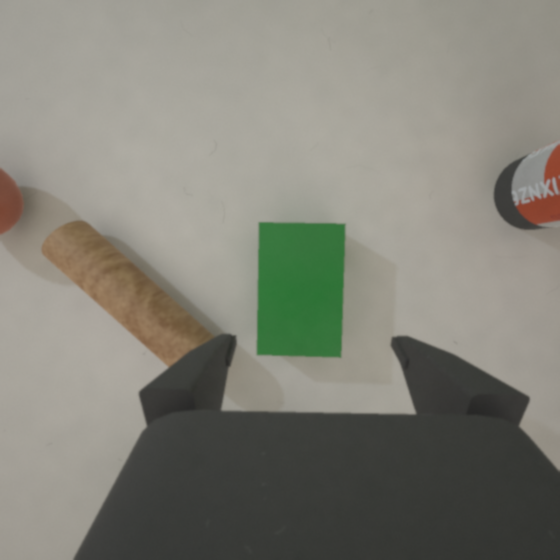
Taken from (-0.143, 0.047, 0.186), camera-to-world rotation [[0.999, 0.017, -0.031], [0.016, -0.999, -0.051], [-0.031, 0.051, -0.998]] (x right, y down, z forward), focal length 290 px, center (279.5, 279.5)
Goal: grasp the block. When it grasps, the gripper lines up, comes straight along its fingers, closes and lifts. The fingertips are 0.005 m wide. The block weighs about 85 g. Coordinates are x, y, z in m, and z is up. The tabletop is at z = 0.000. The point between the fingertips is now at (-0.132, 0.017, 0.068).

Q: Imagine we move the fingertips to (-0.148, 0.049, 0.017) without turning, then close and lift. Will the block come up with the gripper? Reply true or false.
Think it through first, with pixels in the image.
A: Open fingertips: (225, 261) and (333, 262)
Their height above the table: 0.017 m
Way in: a finger hits the block at (338, 271).
Answer: false
